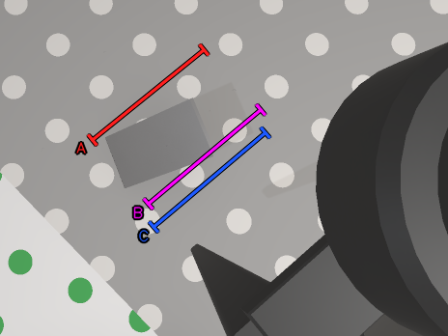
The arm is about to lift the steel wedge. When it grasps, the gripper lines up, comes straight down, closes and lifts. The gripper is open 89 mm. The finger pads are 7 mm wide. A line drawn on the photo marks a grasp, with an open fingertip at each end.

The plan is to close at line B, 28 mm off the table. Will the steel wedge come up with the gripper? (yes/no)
no
